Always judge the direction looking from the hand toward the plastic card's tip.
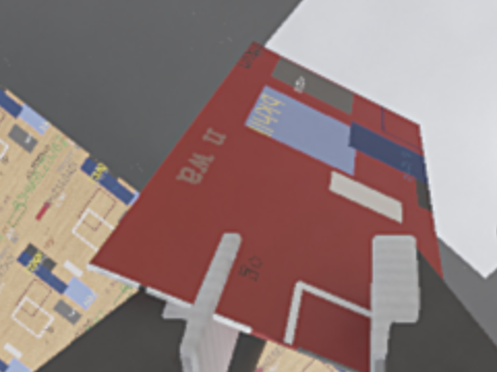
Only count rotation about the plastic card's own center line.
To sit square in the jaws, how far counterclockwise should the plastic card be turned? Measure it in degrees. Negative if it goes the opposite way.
28
